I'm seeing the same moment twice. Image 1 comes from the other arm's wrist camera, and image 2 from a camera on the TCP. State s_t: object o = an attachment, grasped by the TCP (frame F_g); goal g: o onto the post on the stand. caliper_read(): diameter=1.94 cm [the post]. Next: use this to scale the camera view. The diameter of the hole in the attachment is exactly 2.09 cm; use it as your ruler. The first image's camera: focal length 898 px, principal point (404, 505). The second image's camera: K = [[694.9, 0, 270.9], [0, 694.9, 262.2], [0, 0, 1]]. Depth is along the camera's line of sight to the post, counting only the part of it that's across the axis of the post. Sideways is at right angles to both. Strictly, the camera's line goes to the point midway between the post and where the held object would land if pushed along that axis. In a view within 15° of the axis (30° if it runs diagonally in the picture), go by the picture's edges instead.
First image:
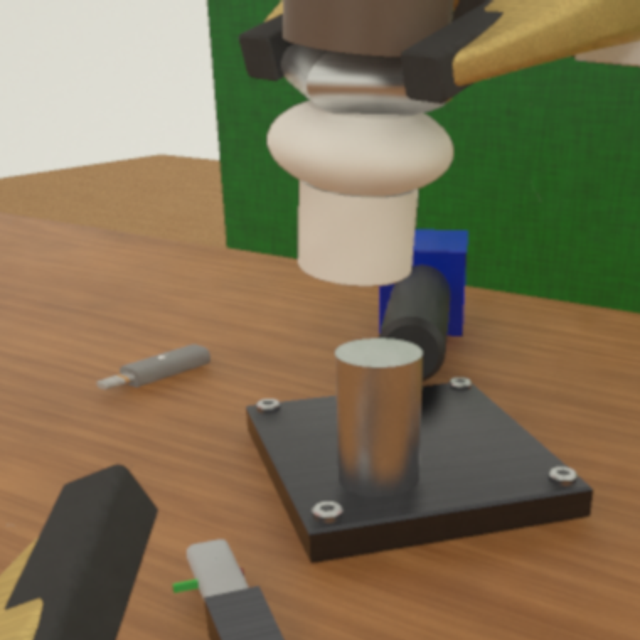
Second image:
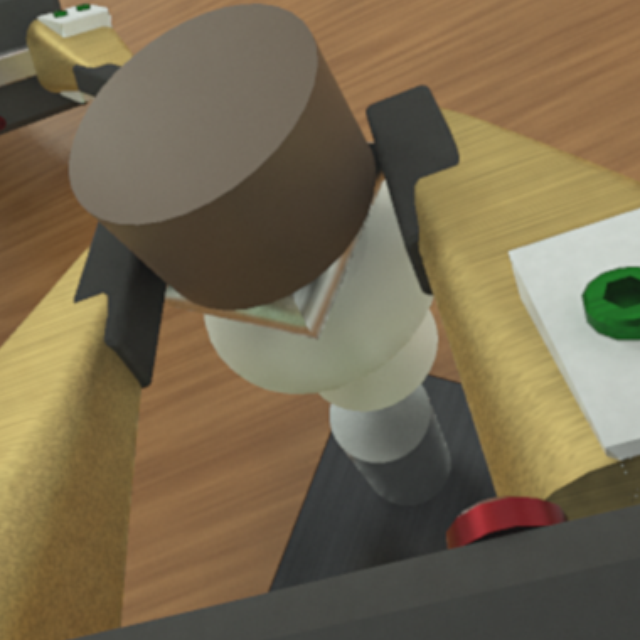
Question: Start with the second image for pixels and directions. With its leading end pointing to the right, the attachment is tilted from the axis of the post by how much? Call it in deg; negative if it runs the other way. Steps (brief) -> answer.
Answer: Leading end at (369, 346)
50 mm back along its center line: (231, 165)
If it were straight, that would be at (277, 157)
The difference has a component of 44.3 px to the left
At about 8.59 px/mm, that's 44.3 / 8.59 = 5.2 mm
Its upper end leans asin(5.2 / 50) = 6° that way, so its leading end points to the right
=> 6
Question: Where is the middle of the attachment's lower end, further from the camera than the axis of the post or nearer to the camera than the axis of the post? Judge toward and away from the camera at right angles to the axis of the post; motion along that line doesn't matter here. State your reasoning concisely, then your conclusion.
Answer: The second image: leading end at (369, 346), post at (378, 412)
The first image: leading end at (354, 266), post at (378, 352)
Let g be the gap along the axis, d the offset away from the second image's camera, and s the offset to the right in the second image
s ≈ 4.0 mm
In the second image it looks 10.3 mm out along the axis: 0.4 g + 0.92 d - 0.03 s = 10.3
In the first image it looks 17.8 mm out along the axis: 0.95 g - 0.29 d + 0.14 s = 17.8
Solving: g = 19.1 mm, d = 3.0 mm
=> Further
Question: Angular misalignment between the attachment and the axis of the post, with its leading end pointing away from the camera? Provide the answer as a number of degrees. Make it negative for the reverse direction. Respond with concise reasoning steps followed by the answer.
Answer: Leading end at (369, 346)
50 mm back along its center line: (231, 165)
If it were straight, that would be at (277, 157)
The difference has a component of 16.8 px further from the camera
At about 6.02 px/mm, that's 16.8 / 6.02 = 2.8 mm
Its upper end leans asin(2.8 / 50) = 3° that way, so its leading end points nearer to the camera
=> -3
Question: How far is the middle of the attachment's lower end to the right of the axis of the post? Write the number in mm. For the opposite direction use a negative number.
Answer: 4.0
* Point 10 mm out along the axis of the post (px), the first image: (378, 307)
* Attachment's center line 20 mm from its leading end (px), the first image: (359, 168)
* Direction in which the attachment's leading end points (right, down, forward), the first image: [-0.08, 0.83, 0.55]
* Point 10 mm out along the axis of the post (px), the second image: (367, 392)
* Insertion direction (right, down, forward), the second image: [0.32, 0.53, 0.79]
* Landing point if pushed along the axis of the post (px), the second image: (390, 388)
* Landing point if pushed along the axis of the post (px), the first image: (356, 353)
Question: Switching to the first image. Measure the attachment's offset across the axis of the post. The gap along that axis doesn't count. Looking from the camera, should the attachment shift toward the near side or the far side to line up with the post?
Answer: Far side
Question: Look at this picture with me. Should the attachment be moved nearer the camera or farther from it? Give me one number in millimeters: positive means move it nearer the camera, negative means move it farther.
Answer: -0.9 mm
